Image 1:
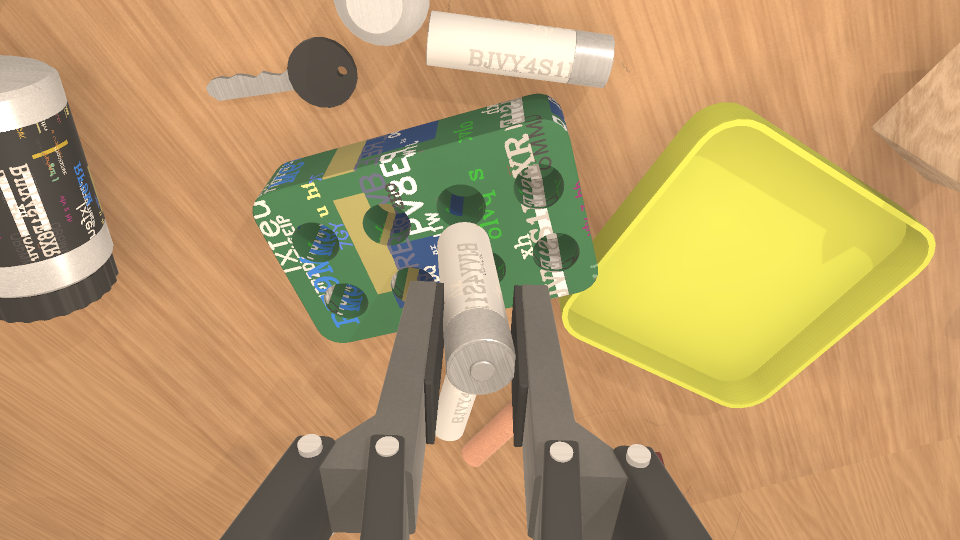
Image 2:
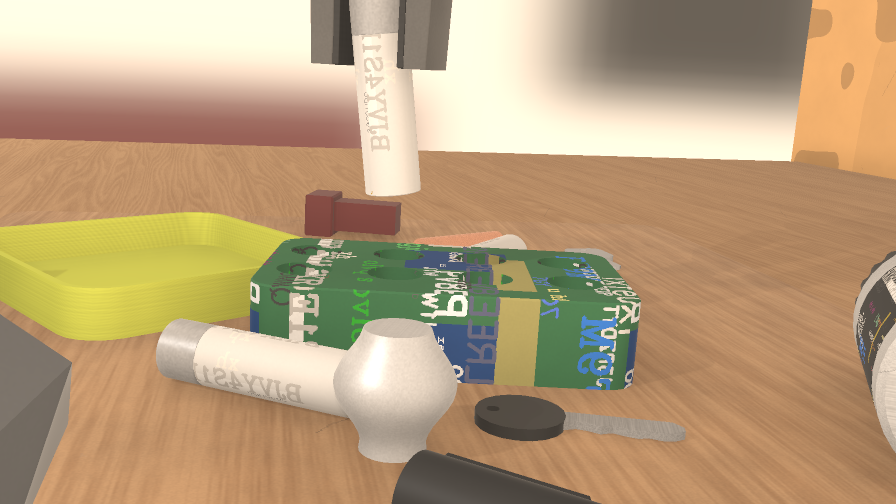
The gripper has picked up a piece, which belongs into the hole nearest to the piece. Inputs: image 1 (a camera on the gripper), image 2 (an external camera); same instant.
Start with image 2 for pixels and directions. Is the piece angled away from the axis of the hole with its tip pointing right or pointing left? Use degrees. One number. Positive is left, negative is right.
-7.1

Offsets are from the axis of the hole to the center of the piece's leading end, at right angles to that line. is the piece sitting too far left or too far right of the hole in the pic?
too far left
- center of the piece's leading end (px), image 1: (463, 245)
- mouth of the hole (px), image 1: (461, 206)
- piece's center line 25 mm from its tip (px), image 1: (469, 284)
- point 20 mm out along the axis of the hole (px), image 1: (458, 233)
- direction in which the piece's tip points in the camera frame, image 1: [-0.10, -0.52, 0.85]
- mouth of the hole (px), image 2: (395, 273)
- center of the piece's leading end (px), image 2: (393, 192)
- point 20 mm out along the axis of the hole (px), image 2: (397, 214)
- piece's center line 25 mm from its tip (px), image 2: (387, 116)
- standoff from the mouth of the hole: 27.5 mm
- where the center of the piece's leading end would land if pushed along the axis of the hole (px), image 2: (389, 272)
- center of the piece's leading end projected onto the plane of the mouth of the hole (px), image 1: (466, 207)

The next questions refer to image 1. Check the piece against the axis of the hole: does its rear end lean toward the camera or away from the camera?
toward

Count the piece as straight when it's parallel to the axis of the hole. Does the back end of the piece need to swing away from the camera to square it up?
Yes

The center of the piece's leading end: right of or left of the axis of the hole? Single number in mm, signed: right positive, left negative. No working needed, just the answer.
2.0

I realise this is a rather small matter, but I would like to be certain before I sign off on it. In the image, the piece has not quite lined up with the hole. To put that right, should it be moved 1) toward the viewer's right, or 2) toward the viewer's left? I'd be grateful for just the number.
2
